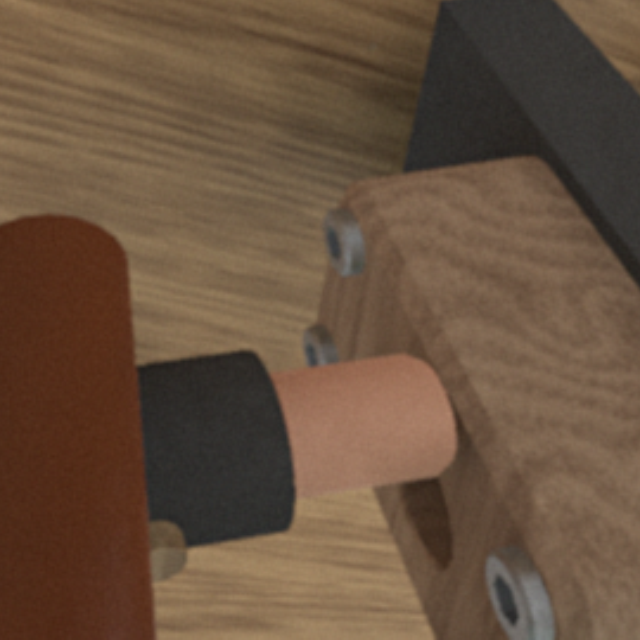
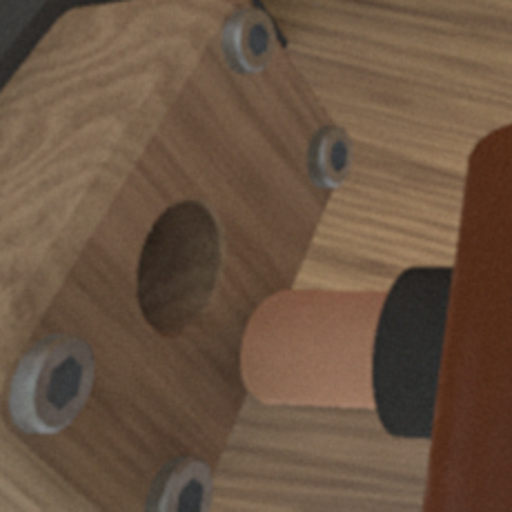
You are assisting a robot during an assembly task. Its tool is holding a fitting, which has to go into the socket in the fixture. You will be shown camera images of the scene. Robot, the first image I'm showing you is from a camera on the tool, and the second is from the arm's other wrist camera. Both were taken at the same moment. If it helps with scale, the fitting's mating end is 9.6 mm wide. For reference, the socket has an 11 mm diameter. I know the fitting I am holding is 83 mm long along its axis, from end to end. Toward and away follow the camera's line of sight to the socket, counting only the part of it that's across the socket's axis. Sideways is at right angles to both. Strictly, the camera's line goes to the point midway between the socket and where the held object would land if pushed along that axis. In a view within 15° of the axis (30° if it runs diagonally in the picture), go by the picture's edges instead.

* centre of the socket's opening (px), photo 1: [421, 497]
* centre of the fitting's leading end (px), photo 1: [431, 411]
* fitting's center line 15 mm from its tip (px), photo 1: [273, 436]
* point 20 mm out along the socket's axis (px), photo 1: [221, 537]
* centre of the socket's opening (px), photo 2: [183, 264]
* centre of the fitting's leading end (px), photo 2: [266, 345]
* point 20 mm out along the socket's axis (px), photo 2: [367, 257]
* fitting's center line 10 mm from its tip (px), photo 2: [355, 347]
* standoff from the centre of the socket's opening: 1.4 mm
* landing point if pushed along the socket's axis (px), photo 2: [254, 345]
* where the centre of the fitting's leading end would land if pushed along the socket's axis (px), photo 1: [446, 409]
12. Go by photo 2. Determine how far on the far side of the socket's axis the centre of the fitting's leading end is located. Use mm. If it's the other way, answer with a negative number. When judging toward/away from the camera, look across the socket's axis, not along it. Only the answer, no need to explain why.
12.0
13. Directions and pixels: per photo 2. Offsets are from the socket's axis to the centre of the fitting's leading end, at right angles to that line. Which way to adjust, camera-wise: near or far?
Near.
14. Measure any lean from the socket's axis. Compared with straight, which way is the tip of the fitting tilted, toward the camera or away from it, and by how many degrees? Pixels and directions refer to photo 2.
Toward the camera, 2.4°
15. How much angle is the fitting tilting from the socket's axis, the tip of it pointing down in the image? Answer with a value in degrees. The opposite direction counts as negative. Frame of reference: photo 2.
-1.4
